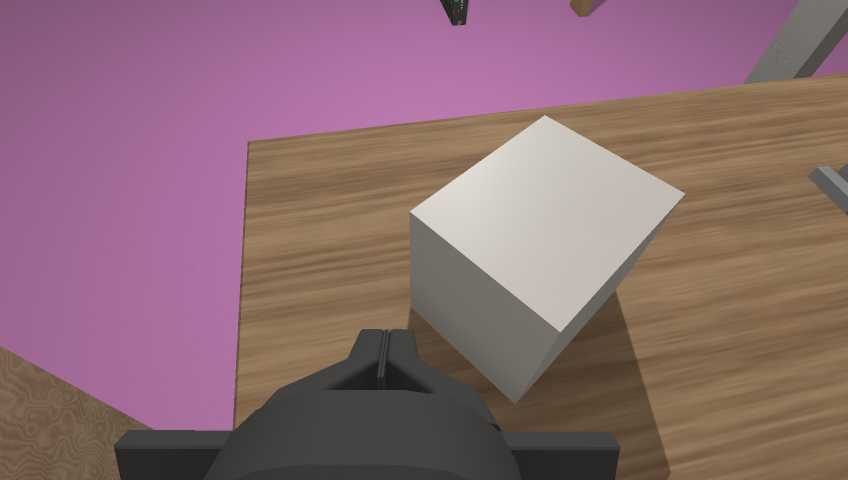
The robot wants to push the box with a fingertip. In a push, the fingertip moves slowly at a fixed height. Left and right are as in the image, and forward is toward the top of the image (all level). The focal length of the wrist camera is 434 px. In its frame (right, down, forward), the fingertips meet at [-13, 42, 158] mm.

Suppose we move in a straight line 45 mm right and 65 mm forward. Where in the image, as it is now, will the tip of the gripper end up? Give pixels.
[494, 220]

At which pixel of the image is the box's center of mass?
[530, 257]

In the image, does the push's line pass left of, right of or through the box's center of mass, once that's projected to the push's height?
Left of it

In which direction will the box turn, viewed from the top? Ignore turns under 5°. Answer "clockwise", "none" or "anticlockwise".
clockwise
